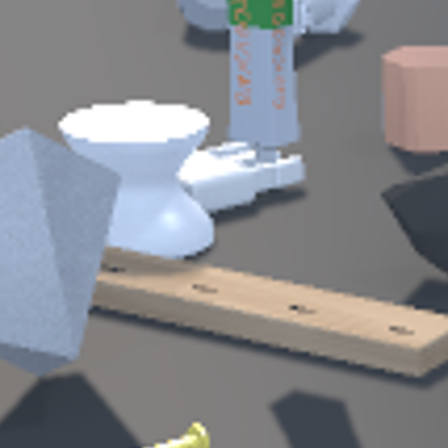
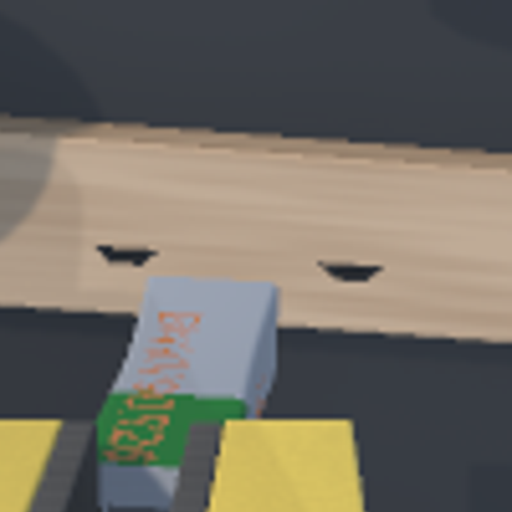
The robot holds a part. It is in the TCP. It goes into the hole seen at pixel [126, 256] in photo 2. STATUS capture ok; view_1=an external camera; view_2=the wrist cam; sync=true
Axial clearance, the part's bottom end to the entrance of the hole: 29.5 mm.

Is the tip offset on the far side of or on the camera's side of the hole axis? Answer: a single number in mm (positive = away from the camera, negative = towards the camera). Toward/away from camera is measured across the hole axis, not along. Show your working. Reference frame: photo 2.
Photo 2: tip at (216, 310), hole at (126, 256)
Photo 1: tip at (264, 161), hole at (203, 289)
Let g be the gap along the axis, d the offset away from photo 2's camera, and s the offset to the right in photo 2
s ≈ 10.9 mm
In photo 2 it looks 1.9 mm out along the axis: 0.41 g + 0.91 d - 0.06 s = 1.9
In photo 1 it looks 27.2 mm out along the axis: 0.95 g - 0.2 d - 0.25 s = 27.2
Solving: g = 29.3 mm, d = -10.4 mm
Final answer: -10.4
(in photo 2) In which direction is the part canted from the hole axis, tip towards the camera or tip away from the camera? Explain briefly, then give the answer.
If it were straight, the part would be seen about 25° from end-on
It's seen about 22° from end-on
Its tail end leans 25 - 22 = 3° towards the camera, so its tip points away from the camera
Final answer: Away
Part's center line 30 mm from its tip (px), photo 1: (261, 22)
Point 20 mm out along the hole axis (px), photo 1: (198, 202)
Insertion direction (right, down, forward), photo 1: [-0.02, 0.87, 0.48]
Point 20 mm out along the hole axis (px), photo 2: (97, 330)
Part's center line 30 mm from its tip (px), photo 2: (176, 447)
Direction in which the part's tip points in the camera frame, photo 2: [0.01, -0.25, 0.97]
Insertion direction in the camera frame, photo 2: [0.00, -0.30, 0.95]
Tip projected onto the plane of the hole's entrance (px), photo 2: (241, 203)
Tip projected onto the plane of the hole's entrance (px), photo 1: (271, 289)
